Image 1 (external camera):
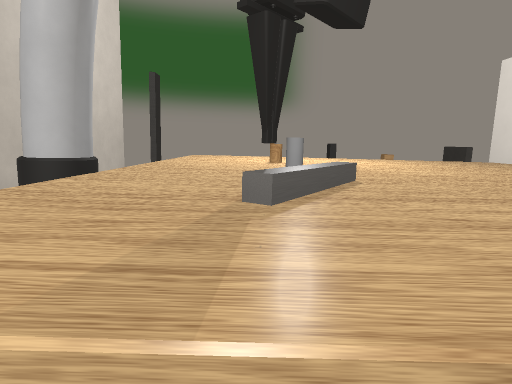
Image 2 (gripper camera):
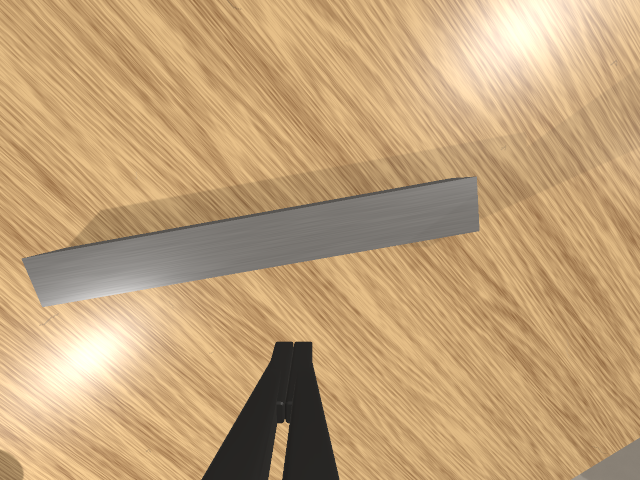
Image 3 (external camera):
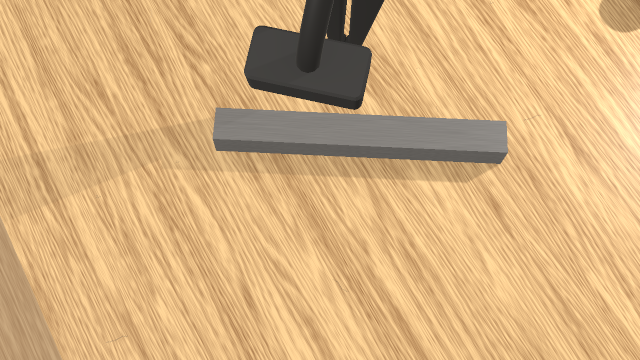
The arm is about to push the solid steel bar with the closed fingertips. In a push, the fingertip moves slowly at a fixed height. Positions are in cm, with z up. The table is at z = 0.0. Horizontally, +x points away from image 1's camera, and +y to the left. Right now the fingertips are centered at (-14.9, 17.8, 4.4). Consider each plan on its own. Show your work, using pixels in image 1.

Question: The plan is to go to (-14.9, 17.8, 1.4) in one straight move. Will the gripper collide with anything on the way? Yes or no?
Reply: Path of the gripper's tip: (269, 143) to (268, 172)
Height above the table: 4.4 cm to 1.4 cm
Nothing is in the way.
Answer: No

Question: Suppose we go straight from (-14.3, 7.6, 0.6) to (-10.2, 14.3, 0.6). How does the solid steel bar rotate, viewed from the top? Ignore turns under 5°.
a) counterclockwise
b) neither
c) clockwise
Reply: Center of mass: (313, 177)
Path: (364, 181) to (296, 176)
Looking along the push, its line passes 4.4 cm right of the center of mass.
Pushing on the right turns it counterclockwise.
Answer: a

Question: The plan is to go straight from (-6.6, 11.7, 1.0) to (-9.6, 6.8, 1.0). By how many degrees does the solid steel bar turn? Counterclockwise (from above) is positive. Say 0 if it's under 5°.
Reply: Center of mass: (313, 177)
Path: (313, 170) to (358, 173)
Looking along the push, its line passes 8.9 cm left of the center of mass.
Pushing on the left turns it clockwise.
Answer: -16

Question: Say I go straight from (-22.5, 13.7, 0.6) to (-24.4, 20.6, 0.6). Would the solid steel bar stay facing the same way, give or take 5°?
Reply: Center of mass: (313, 177)
Path: (322, 191) to (235, 192)
Looking along the push, its line passes 6.1 cm left of the center of mass.
Pushing on the left turns it clockwise.
Answer: No
